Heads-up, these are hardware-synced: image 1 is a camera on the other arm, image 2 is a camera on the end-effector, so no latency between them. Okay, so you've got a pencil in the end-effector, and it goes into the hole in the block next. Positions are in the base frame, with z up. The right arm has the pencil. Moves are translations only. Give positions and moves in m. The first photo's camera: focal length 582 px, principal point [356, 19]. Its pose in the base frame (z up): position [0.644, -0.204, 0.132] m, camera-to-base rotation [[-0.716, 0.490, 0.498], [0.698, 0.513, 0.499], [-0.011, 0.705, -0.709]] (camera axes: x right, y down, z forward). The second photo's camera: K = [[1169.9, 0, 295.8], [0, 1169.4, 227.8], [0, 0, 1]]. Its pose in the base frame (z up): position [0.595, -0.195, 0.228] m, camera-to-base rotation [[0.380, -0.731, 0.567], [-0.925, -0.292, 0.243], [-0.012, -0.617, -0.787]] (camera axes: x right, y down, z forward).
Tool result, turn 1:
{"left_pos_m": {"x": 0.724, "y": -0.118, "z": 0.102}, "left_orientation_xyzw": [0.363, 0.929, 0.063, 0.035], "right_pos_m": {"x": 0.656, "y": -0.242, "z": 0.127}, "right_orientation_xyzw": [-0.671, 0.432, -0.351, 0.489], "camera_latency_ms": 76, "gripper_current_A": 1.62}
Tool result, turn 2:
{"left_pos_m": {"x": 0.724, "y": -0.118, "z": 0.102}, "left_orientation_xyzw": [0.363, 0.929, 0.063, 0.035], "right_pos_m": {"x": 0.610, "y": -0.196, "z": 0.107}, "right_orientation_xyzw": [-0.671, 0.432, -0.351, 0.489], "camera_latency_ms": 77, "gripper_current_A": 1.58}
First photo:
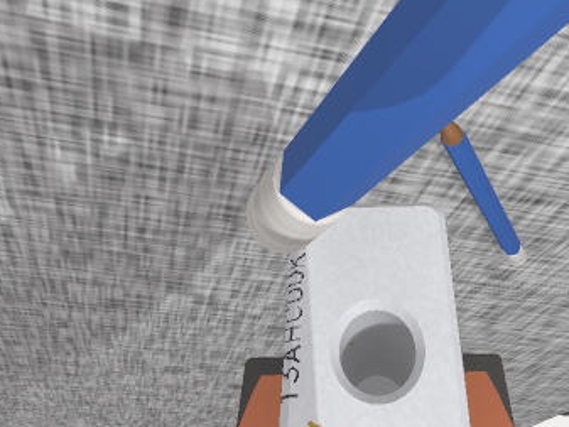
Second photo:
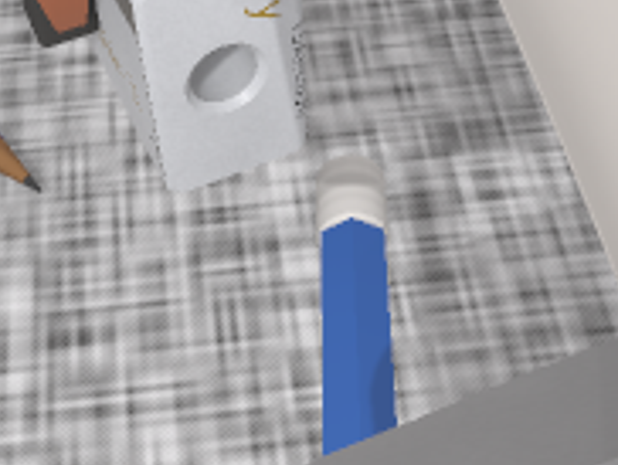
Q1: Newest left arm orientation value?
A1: [0.363, 0.929, 0.063, 0.035]
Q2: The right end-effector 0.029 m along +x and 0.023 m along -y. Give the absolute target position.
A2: {"x": 0.639, "y": -0.219, "z": 0.107}
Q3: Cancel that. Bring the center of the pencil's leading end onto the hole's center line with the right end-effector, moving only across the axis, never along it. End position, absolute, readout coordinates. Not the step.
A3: {"x": 0.601, "y": -0.187, "z": 0.119}
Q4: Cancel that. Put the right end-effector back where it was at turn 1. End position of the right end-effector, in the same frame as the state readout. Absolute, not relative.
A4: {"x": 0.656, "y": -0.242, "z": 0.127}
